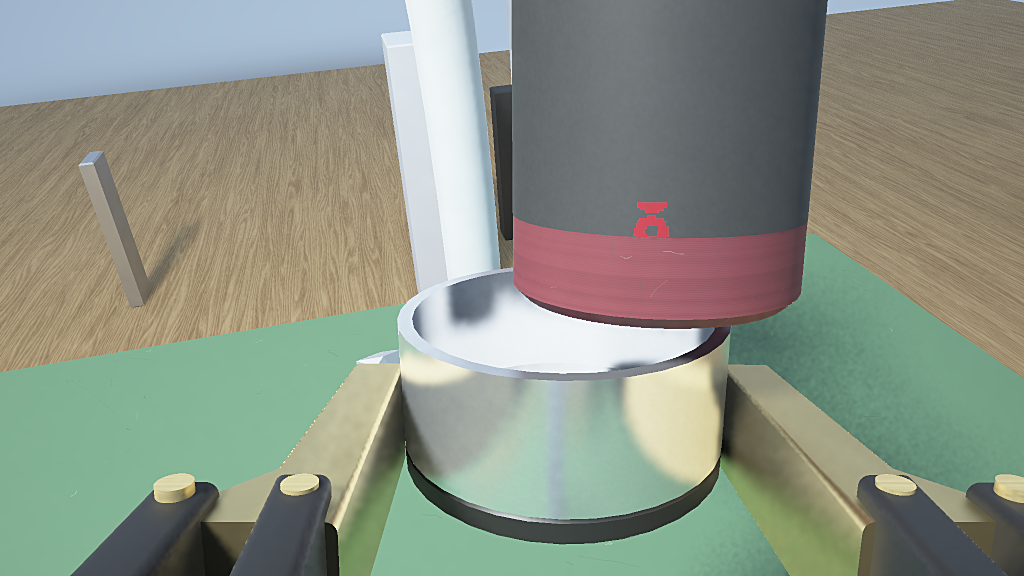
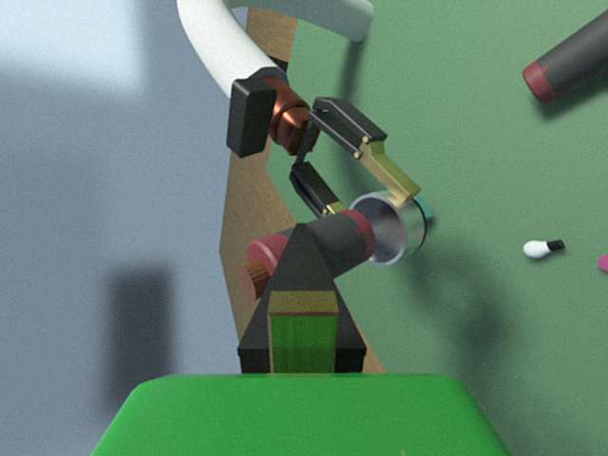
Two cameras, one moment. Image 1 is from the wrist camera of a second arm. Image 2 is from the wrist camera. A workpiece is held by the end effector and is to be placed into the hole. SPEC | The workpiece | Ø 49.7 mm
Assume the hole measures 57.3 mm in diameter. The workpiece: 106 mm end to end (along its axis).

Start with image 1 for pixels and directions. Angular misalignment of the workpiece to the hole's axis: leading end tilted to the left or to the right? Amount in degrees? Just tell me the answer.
0°
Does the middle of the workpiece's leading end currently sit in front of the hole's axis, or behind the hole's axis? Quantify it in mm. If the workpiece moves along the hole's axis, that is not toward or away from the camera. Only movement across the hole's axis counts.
In front, 6.0 mm
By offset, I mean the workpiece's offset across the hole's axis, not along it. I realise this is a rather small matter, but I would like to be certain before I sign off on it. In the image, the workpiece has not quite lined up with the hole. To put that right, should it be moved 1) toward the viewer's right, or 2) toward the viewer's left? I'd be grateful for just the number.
2
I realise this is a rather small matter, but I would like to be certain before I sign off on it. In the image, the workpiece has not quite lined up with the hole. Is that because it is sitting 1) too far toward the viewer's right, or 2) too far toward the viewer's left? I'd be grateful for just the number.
1
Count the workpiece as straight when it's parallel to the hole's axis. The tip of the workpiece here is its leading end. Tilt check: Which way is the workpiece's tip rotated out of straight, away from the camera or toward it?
The tip is rotated 4° toward the camera.
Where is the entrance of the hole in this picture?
(562, 310)
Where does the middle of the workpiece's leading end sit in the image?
(651, 290)
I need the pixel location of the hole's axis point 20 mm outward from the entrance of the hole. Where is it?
(562, 208)
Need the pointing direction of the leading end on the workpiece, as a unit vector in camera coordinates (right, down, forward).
[0.00, 0.97, 0.23]
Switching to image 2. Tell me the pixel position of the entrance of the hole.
(372, 230)
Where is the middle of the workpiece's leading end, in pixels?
(353, 235)
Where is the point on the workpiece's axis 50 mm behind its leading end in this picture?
(311, 254)
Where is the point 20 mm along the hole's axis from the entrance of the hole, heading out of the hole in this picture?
(357, 236)
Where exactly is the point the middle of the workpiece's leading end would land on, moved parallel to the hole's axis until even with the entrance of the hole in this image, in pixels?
(358, 233)
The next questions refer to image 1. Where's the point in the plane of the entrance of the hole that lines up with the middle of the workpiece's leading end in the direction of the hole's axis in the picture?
(650, 324)
